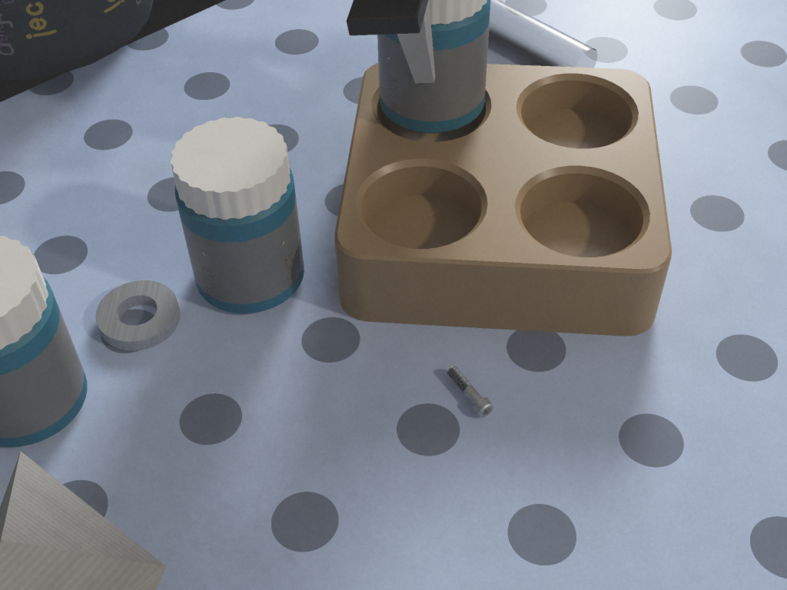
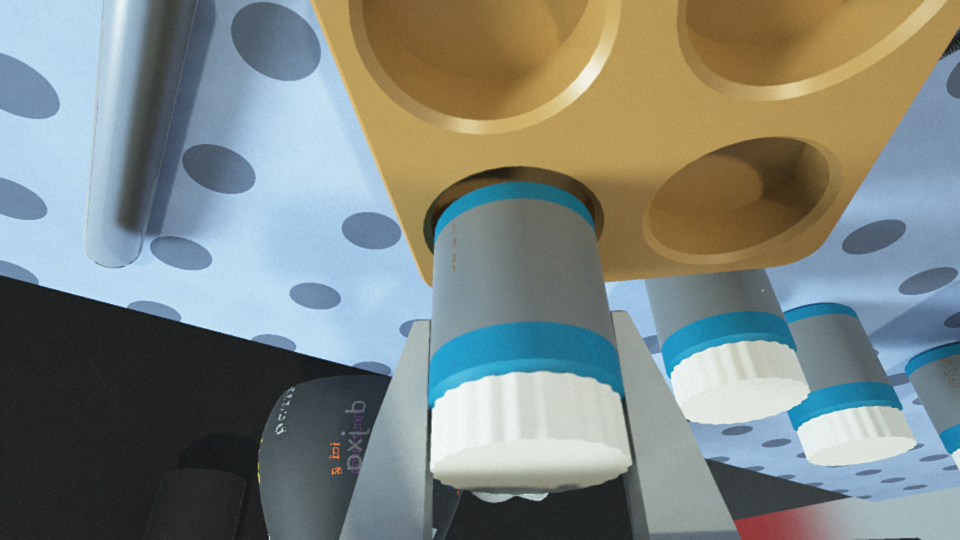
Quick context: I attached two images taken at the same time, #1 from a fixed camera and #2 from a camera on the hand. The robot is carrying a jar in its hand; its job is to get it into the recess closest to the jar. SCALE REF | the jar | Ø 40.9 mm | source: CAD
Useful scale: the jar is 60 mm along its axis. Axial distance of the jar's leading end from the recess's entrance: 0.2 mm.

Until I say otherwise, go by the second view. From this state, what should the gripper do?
It's lined up and straight, so guide it straight in.
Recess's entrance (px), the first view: [431, 103]
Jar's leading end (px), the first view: [431, 103]
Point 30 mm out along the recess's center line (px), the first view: [432, 38]
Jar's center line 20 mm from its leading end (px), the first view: [432, 60]
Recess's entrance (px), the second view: [513, 232]
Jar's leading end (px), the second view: [513, 232]
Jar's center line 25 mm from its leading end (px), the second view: [519, 314]
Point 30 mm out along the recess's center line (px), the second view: [520, 333]
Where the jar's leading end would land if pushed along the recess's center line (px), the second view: [513, 231]
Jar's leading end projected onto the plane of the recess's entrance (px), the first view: [431, 103]
